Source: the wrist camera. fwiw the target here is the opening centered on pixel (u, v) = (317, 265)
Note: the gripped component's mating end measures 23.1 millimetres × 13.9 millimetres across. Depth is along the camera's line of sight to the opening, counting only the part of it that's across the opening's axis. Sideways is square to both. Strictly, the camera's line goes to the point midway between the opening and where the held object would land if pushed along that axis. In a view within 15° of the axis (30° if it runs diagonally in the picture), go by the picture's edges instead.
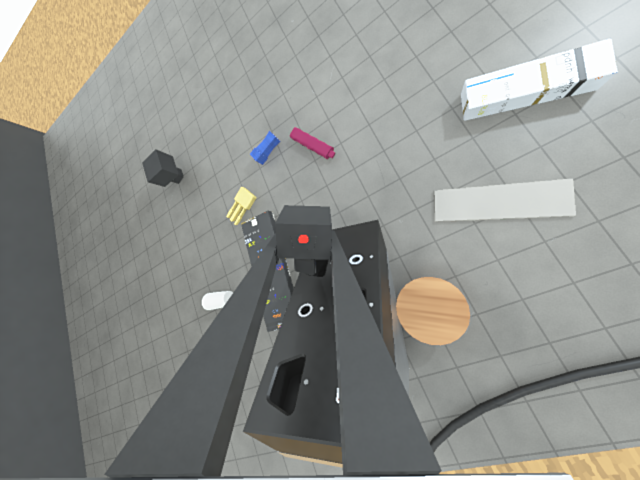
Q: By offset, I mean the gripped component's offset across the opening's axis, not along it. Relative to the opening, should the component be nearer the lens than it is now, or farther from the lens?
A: Farther
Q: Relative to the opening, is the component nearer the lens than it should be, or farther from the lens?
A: Nearer
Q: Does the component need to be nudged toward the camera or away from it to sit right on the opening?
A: Away from it
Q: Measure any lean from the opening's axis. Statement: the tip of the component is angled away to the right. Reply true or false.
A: false
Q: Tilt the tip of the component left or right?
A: Right
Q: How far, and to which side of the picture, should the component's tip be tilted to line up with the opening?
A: 24° to the right
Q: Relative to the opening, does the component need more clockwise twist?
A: Yes.
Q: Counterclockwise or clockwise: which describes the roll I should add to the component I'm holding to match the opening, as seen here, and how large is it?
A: Clockwise, 13°.
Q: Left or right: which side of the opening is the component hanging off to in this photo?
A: left
